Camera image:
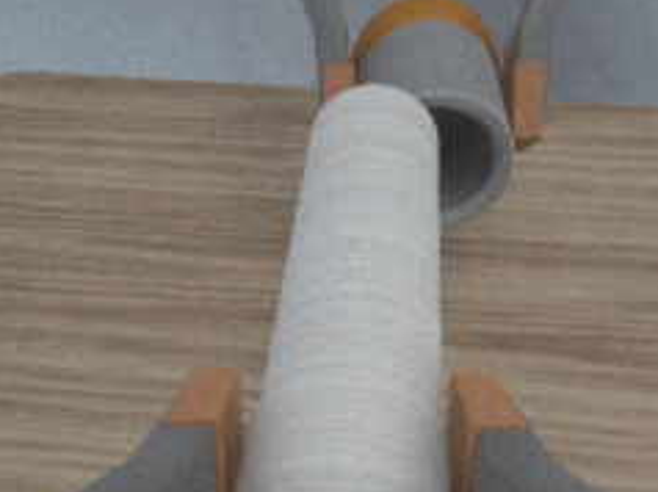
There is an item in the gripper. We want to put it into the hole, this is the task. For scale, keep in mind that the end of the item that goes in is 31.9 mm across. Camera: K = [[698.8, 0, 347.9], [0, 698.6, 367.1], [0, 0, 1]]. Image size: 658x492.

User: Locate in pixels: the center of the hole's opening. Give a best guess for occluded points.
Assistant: (433, 168)
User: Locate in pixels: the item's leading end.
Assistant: (374, 144)
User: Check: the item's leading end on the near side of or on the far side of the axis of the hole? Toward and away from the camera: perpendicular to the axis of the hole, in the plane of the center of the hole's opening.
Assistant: Near side
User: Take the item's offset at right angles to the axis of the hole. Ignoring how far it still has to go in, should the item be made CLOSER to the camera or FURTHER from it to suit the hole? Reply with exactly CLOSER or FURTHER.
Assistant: FURTHER
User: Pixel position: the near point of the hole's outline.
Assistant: (431, 113)
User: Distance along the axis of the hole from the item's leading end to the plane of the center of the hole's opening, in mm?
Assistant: 1.2 mm
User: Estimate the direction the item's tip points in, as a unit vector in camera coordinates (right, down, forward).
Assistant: [0.07, -0.77, 0.63]
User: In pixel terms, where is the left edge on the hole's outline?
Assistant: (372, 174)
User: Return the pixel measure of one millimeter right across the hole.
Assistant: 3.9
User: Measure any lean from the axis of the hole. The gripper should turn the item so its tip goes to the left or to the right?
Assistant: So the tip goes to the left.
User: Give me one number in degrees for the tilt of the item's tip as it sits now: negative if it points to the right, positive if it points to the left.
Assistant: -4°
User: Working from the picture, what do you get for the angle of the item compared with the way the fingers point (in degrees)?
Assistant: 30
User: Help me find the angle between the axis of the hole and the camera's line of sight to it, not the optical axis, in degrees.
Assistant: 35
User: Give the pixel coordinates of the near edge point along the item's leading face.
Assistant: (367, 84)
